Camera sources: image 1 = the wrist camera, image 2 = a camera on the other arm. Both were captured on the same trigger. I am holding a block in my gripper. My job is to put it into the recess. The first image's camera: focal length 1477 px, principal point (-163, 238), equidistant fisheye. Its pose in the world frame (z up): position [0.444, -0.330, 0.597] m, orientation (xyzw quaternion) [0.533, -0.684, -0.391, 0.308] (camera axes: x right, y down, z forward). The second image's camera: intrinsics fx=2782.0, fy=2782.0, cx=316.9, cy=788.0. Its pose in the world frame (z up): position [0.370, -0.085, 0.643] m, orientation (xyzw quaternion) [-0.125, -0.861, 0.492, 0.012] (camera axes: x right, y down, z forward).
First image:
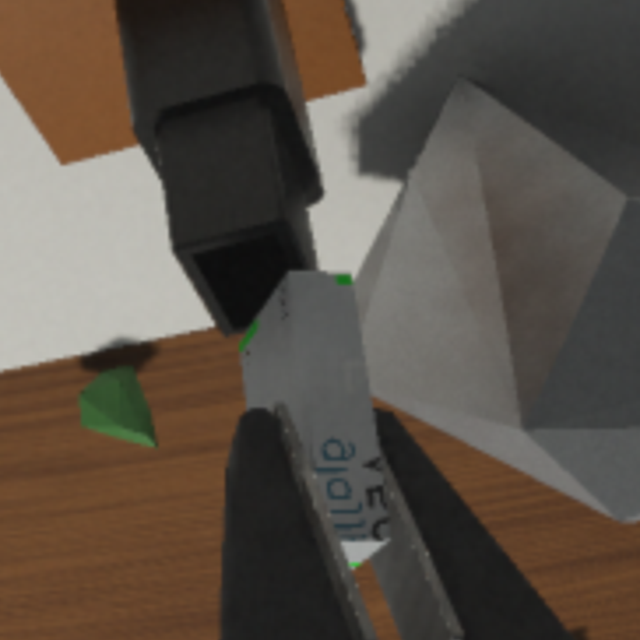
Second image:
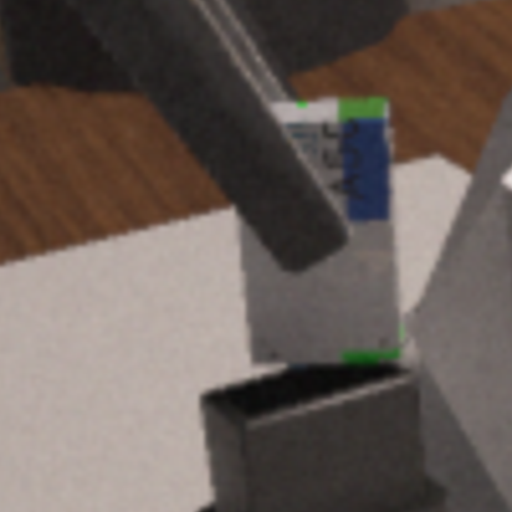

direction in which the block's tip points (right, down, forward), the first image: [0.00, -0.88, 0.48]
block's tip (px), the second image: (328, 352)
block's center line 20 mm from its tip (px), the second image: (312, 161)
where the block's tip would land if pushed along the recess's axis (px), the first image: (290, 295)
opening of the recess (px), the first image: (253, 285)
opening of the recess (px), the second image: (307, 383)
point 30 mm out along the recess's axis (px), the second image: (274, 88)
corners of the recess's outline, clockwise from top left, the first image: (190, 254), (275, 233), (310, 312), (233, 330)
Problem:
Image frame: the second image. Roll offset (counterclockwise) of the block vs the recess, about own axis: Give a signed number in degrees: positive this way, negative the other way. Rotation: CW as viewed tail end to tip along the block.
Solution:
-30
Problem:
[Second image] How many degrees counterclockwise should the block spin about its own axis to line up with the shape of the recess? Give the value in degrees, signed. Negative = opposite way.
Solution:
+30
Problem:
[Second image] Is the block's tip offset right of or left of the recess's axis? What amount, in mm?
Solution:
right, 2 mm
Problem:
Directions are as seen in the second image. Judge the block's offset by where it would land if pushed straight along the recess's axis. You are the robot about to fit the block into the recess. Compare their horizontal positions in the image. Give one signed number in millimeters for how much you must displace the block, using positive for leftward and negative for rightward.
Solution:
+2 mm
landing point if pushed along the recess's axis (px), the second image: (329, 364)
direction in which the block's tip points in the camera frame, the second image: [0.08, 0.85, 0.52]
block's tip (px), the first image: (292, 308)
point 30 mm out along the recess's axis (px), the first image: (296, 601)
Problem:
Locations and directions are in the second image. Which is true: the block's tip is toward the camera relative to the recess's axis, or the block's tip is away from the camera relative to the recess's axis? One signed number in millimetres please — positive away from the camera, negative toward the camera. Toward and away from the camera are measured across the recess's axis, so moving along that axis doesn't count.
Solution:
+4
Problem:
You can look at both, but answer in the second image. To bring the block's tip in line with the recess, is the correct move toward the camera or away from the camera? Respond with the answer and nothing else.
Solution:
toward
